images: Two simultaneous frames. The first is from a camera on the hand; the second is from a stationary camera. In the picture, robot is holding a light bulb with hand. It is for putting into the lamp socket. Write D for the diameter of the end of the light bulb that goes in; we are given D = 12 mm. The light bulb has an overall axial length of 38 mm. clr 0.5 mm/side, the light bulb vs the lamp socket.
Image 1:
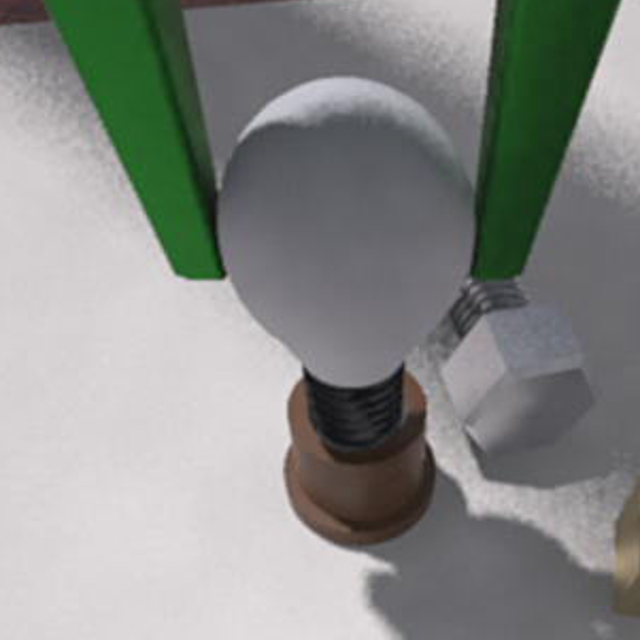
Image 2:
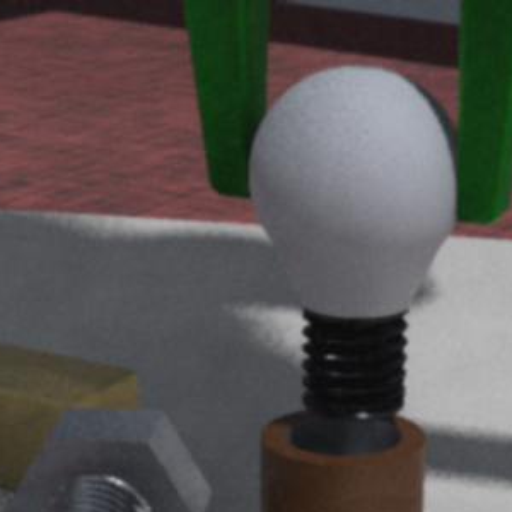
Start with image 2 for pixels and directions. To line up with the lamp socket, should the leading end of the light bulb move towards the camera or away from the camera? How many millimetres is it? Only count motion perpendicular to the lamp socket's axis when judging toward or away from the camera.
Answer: 3.1 mm towards

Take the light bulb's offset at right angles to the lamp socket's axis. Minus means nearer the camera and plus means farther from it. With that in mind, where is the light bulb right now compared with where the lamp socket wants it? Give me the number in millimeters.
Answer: +3.1 mm

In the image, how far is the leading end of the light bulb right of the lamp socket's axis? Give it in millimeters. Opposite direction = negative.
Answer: 1.1

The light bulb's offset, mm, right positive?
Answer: 1.1 mm

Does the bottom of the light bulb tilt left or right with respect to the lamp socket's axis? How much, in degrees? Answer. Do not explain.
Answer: 0°

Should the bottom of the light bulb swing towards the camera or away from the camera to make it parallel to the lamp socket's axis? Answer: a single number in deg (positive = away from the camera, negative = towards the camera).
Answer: 1
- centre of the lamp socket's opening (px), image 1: (357, 407)
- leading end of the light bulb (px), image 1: (355, 415)
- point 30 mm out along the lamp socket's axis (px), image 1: (347, 193)
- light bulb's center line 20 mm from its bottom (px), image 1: (350, 286)
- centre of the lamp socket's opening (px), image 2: (343, 435)
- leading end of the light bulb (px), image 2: (353, 405)
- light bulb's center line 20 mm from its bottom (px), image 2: (356, 231)
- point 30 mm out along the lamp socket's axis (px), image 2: (348, 170)
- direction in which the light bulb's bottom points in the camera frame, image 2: [-0.04, 0.94, 0.33]
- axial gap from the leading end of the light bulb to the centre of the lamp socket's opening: 2.4 mm
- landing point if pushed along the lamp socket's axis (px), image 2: (353, 425)
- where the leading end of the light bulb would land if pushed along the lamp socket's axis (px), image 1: (356, 427)
